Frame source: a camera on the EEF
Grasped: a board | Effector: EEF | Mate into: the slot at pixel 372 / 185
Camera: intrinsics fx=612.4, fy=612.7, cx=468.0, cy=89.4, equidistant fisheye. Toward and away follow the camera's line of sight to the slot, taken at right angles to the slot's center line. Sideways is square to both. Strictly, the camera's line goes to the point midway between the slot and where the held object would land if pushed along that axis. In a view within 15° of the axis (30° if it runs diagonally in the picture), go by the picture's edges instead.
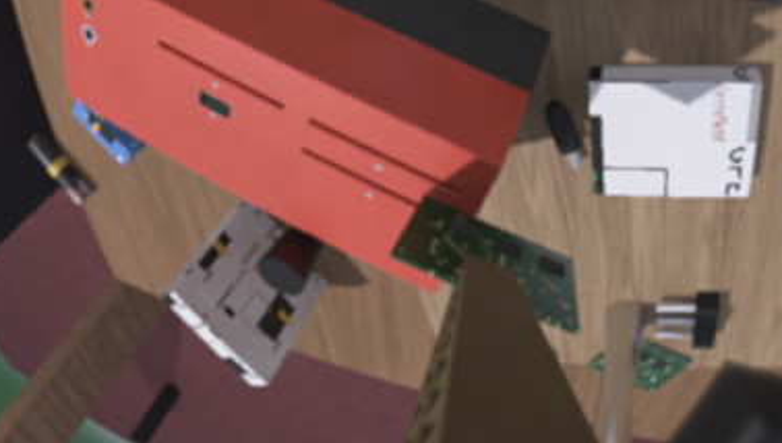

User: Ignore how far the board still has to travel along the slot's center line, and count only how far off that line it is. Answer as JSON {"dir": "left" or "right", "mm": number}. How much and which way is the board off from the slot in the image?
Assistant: {"dir": "right", "mm": 42.4}
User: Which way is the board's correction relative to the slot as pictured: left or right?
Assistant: Left
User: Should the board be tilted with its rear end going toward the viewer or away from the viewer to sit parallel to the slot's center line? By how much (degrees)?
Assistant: away, 23°
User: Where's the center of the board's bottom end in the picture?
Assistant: (497, 229)
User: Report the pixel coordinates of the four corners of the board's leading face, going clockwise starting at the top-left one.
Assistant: (425, 194), (570, 257), (568, 261), (423, 199)
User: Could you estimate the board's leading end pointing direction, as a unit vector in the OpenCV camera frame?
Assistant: [0.11, -0.15, 0.98]
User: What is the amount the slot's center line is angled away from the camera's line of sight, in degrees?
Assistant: 46°
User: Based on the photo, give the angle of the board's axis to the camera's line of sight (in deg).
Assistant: 22°
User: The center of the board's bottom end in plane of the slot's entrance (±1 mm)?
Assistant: yes
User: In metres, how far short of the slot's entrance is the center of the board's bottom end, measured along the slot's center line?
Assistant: 0.0006 m
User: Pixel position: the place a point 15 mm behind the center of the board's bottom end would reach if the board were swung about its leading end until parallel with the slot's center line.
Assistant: (486, 262)
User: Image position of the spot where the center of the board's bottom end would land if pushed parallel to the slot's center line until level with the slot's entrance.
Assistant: (498, 227)
